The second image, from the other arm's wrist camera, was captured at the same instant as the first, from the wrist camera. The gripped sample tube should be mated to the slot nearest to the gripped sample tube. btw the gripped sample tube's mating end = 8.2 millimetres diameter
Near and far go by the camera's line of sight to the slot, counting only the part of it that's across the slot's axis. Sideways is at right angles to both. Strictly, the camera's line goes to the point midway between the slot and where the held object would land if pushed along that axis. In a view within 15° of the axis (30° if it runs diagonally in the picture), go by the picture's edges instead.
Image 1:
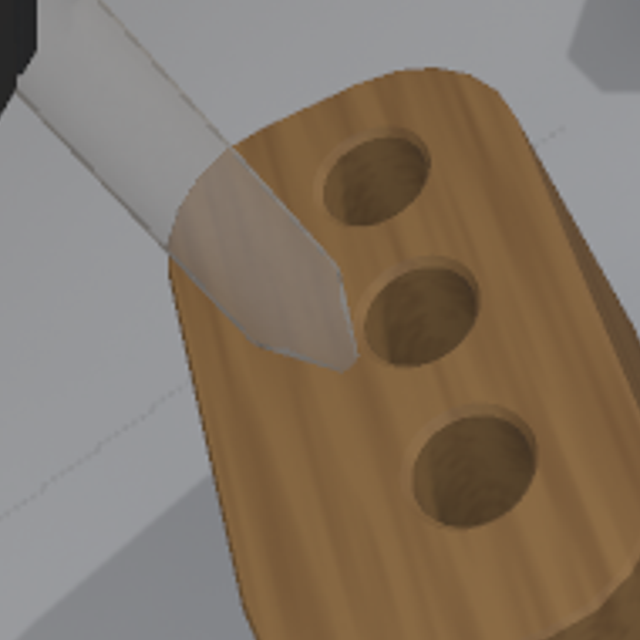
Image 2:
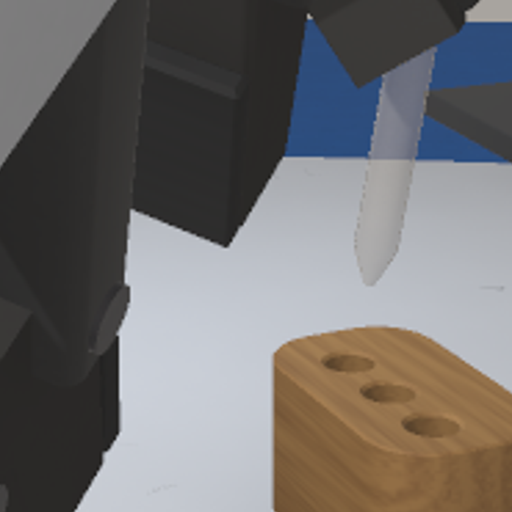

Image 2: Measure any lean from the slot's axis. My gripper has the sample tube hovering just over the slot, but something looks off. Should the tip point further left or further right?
Further right.
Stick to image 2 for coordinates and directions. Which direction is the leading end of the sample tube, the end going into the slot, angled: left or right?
left
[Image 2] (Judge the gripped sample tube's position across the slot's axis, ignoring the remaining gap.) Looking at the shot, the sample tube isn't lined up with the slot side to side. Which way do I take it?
Left
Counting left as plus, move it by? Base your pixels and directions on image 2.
3.3 mm
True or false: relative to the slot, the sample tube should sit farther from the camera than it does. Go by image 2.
False
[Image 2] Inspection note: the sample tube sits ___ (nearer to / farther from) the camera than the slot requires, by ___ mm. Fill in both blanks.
Farther from, 0.7 mm
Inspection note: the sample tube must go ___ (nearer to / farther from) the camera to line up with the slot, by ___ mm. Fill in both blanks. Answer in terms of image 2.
Nearer to, 0.7 mm
